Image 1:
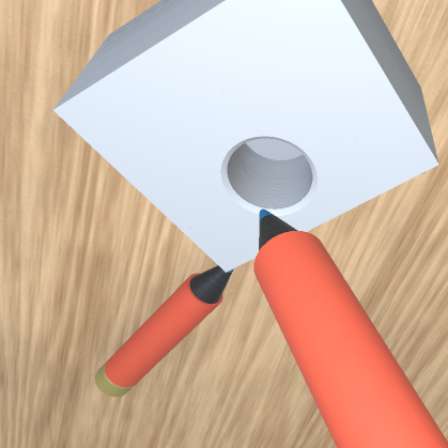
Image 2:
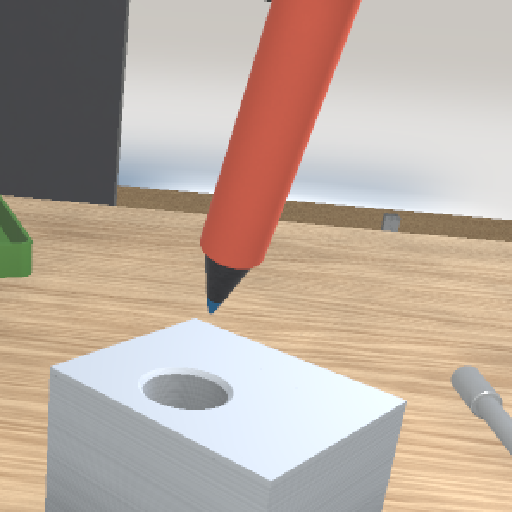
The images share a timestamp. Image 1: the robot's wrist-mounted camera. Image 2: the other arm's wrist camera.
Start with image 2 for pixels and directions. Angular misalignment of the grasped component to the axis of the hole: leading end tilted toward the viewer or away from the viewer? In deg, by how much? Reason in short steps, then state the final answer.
If it were straight, the grasped component would be seen about 70° from end-on
It's seen about 51° from end-on
Its back end leans 70 - 51 = 19° toward the viewer, so its leading end points away from the viewer
=> Away, 19°
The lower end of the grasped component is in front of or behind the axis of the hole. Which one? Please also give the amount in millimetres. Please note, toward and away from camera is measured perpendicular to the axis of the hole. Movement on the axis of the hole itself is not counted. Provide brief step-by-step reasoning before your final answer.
Image 2: leading end at (210, 311), hole at (185, 387)
Image 1: leading end at (262, 211), hole at (270, 178)
Let g be the gap along the axis, d the offset away from image 2's camera, and s the offset to the right in image 2
s ≈ 4.5 mm
In image 2 it looks 20.8 mm out along the axis: 0.9 g + 0.43 d = 20.8
In image 1 it looks -0.5 mm across the axis (right is positive): -0.99 d + 0.15 s = -0.5
Solving: g = 22.5 mm, d = 1.2 mm
=> Behind, 1.2 mm
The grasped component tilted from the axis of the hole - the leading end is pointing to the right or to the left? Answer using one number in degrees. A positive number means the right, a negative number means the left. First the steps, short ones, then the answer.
Leading end at (210, 311)
50 mm back along its center line: (266, 147)
If it were straight, that would be at (233, 119)
The difference has a component of 34.1 px to the right
At about 4.32 px/mm, that's 34.1 / 4.32 = 7.9 mm
Its back end leans asin(7.9 / 50) = 9° that way, so its leading end points to the left
=> -9
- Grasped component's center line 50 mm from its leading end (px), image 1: (336, 344)
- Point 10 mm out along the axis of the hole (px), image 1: (267, 198)
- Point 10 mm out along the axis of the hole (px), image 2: (189, 354)
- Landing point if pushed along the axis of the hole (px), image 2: (201, 387)
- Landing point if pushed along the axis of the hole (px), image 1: (270, 164)
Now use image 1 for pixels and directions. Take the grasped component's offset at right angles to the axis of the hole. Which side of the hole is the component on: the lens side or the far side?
the lens side
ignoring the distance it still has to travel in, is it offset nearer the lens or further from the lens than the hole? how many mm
nearer the lens, 4.6 mm
